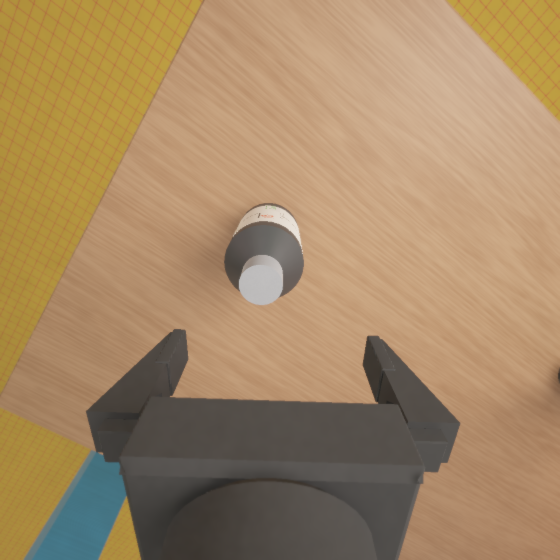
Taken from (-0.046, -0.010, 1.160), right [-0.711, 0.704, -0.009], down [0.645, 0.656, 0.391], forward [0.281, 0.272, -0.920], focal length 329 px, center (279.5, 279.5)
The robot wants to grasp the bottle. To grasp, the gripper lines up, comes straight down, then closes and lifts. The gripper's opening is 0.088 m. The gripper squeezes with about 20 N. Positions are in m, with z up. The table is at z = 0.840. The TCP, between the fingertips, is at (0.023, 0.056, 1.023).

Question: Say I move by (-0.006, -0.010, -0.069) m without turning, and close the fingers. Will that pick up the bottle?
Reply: Yes.

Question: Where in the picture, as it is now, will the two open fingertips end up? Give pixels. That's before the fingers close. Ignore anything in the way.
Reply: (208, 272) and (338, 277)

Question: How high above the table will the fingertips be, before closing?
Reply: 0.114 m
